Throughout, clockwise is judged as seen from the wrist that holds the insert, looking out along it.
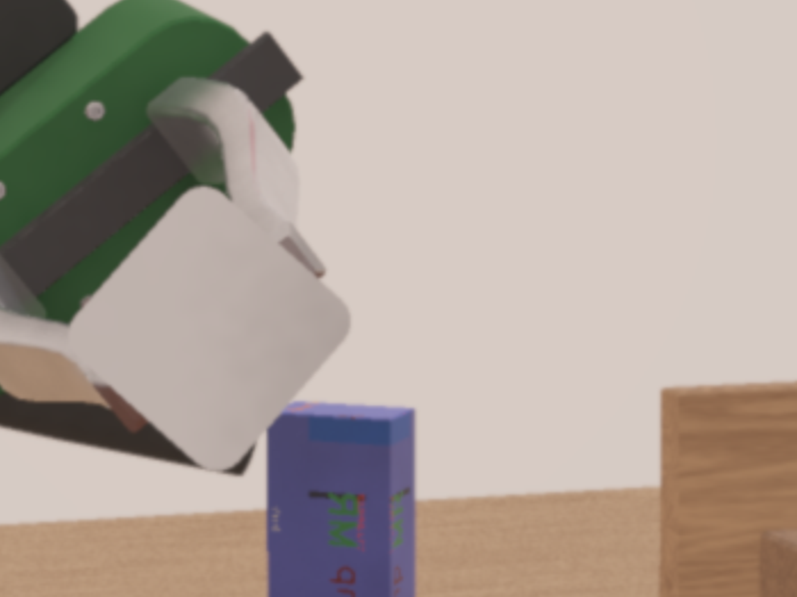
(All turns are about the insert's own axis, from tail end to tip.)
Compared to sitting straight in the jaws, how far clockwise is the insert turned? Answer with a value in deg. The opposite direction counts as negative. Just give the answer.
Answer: 9
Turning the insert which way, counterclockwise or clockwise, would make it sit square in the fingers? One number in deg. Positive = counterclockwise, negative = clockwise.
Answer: 9
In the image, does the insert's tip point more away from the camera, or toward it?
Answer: toward
